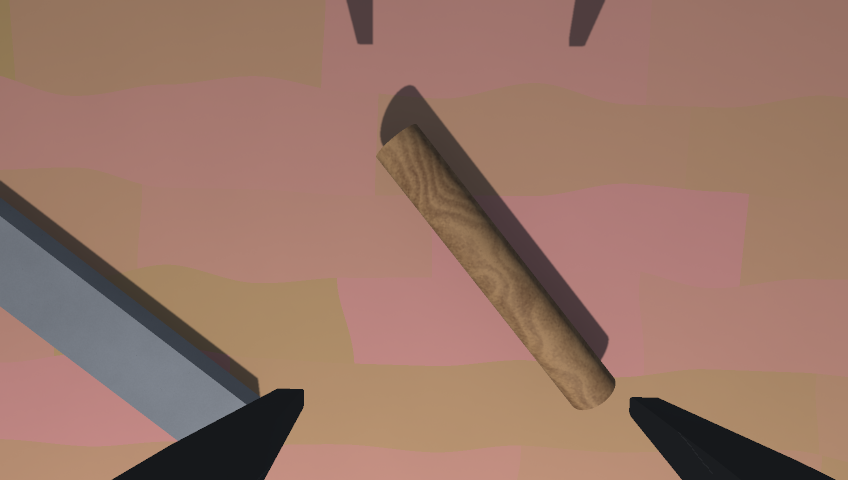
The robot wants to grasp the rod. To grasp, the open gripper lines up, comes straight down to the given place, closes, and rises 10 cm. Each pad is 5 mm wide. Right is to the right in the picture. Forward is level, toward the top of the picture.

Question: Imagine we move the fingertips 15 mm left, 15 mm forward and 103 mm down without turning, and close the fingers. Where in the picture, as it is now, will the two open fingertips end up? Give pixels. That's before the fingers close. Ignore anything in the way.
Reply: (337, 277) and (504, 281)

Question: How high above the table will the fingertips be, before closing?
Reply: 19 mm

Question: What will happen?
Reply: A finger hits the rod on the way in.
